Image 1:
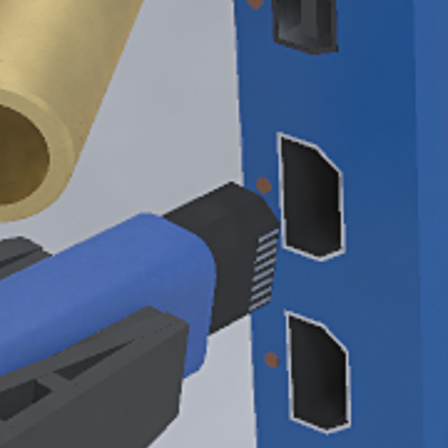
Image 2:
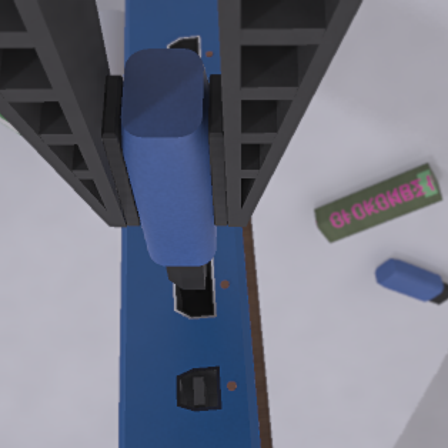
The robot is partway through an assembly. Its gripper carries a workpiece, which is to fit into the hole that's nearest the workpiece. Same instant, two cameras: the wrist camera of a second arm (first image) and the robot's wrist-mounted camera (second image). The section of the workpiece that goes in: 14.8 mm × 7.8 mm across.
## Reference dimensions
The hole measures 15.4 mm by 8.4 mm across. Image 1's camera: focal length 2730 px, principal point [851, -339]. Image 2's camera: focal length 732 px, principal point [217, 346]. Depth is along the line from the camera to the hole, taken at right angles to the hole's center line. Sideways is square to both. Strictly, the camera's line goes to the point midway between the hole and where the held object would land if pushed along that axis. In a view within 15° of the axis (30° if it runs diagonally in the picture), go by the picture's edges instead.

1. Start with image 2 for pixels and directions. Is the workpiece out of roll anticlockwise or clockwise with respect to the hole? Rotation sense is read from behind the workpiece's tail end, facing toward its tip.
Clockwise
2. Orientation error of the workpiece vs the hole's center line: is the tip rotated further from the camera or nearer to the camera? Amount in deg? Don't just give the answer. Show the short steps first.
Tip at [187, 258]
50 mm back along its center line: [164, 105]
If it were straight, that would be at [147, 68]
The difference has a component of 36.4 px nearer to the camera
At about 4.62 px/mm, that's 36.4 / 4.62 = 7.9 mm
Its tail end leans asin(7.9 / 50) = 9° that way, so its tip points further from the camera
So: Further, 9 degrees
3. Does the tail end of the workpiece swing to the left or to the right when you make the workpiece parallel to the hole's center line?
Left
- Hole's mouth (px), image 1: [311, 201]
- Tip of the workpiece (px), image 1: [251, 249]
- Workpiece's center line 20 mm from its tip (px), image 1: [128, 313]
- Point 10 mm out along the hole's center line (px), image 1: [258, 243]
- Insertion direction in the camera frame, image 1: [0.45, -0.32, 0.83]
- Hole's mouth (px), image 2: [194, 287]
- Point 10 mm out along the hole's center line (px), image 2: [188, 262]
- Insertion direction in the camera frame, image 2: [0.09, 0.48, 0.87]
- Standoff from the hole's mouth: 11.4 mm
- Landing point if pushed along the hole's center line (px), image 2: [194, 287]
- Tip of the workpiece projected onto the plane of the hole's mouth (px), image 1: [311, 201]
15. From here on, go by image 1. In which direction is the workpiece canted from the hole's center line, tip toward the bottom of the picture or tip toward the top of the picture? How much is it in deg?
Down, 8 degrees
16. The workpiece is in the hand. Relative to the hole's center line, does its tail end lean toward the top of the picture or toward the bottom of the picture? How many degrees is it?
Up, 8 degrees
